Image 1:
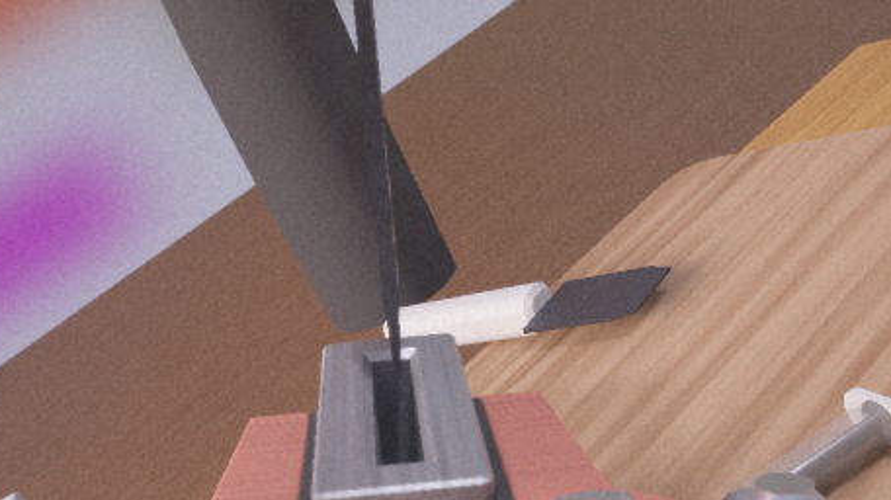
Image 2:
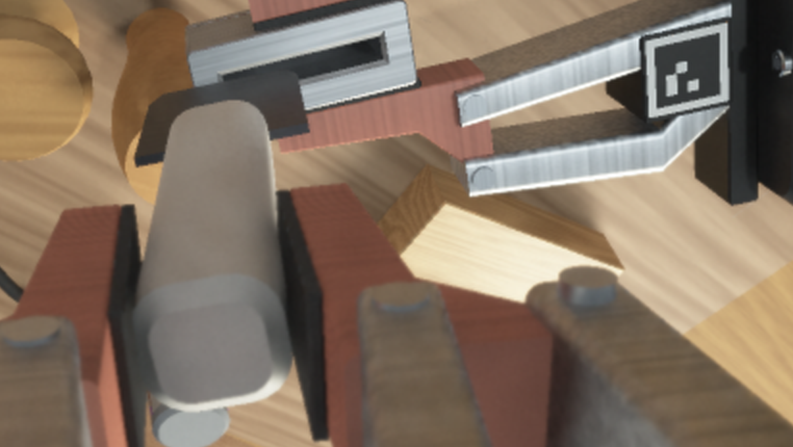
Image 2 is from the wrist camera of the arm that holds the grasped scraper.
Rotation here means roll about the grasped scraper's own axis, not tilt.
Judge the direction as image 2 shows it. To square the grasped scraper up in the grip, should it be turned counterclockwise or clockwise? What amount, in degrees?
Clockwise, 7°
